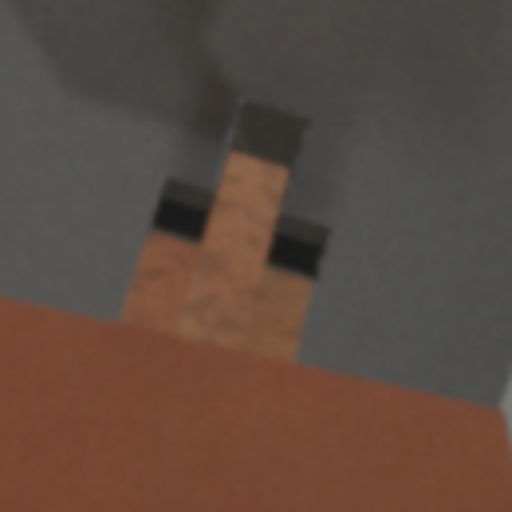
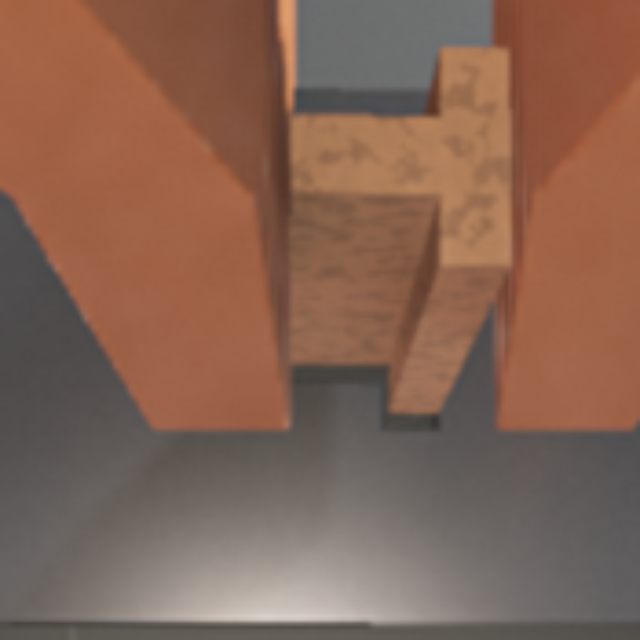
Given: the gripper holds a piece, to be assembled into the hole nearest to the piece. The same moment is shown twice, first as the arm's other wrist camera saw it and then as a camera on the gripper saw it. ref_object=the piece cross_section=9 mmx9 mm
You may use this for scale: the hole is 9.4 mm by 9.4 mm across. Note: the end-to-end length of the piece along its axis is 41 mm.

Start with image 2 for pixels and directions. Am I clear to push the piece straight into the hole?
Yes. It's lined up and straight, so guide it straight in.
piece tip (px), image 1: x=238, y=231
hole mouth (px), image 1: x=253, y=183
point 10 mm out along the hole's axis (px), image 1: x=224, y=282
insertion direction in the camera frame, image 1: [0.18, -0.33, 0.93]
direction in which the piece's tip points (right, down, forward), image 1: [0.18, -0.33, 0.93]
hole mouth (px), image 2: x=361, y=352
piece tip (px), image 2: x=361, y=337
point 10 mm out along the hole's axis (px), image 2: x=368, y=322
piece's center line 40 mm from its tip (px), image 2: x=399, y=161
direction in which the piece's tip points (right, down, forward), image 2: [-0.05, 0.07, 1.00]
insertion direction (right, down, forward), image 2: [-0.05, 0.07, 1.00]
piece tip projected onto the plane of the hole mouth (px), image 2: x=358, y=352
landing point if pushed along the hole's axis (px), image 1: x=253, y=180
